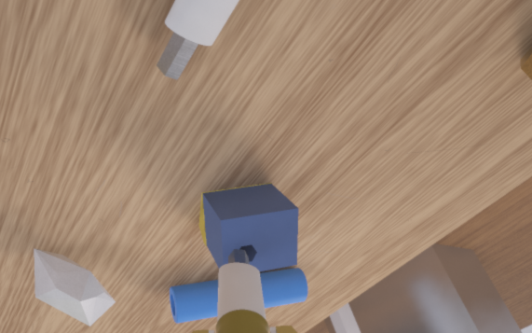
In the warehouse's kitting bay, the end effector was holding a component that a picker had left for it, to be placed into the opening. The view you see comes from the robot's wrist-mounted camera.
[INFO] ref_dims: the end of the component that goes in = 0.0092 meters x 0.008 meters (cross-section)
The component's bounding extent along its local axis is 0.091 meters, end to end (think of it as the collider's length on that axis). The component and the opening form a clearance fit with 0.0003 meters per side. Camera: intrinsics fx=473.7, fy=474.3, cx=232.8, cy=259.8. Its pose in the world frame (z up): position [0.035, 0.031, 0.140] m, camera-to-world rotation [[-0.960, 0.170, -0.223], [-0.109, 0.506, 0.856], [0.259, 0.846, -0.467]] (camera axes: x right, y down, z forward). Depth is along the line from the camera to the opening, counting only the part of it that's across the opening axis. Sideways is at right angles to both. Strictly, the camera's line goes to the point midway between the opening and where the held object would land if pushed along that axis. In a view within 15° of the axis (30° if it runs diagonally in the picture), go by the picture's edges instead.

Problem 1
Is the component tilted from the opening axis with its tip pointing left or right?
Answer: Right
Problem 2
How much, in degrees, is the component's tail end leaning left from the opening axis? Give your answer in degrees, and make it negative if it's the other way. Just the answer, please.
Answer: +12
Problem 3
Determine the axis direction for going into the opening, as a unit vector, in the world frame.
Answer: [0.00, 0.53, -0.85]
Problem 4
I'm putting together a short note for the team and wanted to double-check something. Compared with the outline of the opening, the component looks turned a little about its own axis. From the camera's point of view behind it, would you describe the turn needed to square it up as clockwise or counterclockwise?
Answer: Counterclockwise
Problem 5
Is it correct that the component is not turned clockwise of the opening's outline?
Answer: No
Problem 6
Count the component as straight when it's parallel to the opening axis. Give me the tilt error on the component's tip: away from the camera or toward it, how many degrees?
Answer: Away from the camera, 10°
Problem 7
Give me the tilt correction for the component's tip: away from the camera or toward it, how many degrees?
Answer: Toward the camera, 10°
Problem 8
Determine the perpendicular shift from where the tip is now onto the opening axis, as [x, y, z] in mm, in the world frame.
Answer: [-4.3, -0.1, -0.1]
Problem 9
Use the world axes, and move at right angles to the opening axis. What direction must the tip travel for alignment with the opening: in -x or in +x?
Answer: -x
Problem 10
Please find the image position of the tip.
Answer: x=238, y=257
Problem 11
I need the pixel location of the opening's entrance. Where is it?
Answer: x=246, y=254
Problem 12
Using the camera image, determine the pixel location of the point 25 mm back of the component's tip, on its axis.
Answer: x=239, y=283
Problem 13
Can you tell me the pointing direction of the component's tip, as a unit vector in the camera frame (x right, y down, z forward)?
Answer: [-0.01, -0.43, 0.90]
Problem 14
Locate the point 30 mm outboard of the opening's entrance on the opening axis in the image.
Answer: x=269, y=287
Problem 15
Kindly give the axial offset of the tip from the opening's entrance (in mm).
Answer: 1.3
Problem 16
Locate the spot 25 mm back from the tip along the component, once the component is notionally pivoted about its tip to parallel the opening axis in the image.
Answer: x=256, y=285
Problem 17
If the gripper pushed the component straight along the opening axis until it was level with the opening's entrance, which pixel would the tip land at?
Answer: x=237, y=255
